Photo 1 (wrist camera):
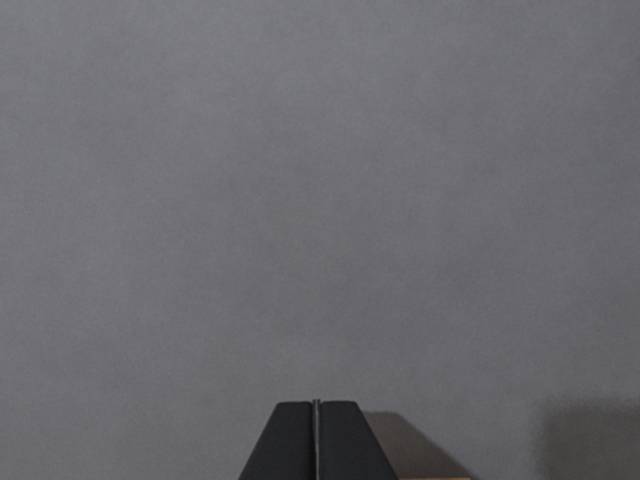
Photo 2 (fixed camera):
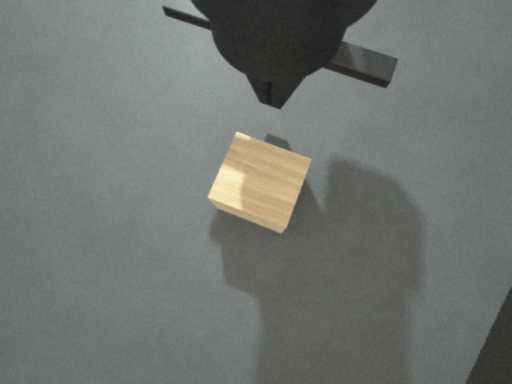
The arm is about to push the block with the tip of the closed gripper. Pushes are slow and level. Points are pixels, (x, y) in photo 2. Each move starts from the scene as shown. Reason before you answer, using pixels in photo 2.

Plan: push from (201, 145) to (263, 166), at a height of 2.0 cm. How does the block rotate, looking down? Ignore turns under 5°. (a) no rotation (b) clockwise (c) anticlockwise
Center of mass: (260, 185)
Looking along the push, its line passes 1.1 cm left of the center of mass.
Pushing on the left turns it clockwise.
Answer: b

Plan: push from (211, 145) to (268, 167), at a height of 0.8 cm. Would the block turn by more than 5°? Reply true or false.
Center of mass: (260, 185)
Looking along the push, its line passes 1.6 cm left of the center of mass.
Pushing on the left turns it clockwise.
Answer: true
